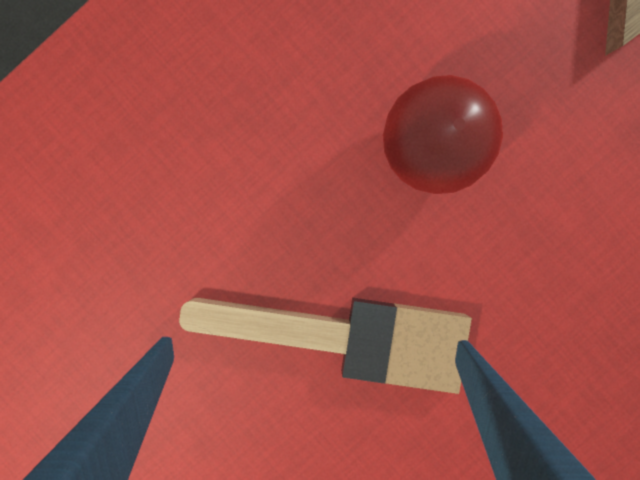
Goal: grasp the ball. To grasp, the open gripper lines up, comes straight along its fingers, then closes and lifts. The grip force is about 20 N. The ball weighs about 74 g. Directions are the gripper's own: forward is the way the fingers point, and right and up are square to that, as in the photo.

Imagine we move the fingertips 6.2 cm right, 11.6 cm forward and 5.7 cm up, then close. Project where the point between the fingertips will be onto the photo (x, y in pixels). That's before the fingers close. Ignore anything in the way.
[437, 124]

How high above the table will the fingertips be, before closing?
3.8 cm

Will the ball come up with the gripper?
Yes

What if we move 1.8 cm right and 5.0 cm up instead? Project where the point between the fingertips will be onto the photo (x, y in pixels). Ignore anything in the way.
[379, 206]

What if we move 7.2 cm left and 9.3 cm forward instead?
[178, 238]

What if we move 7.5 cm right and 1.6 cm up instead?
[553, 310]

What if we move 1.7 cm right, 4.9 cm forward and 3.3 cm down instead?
[352, 343]
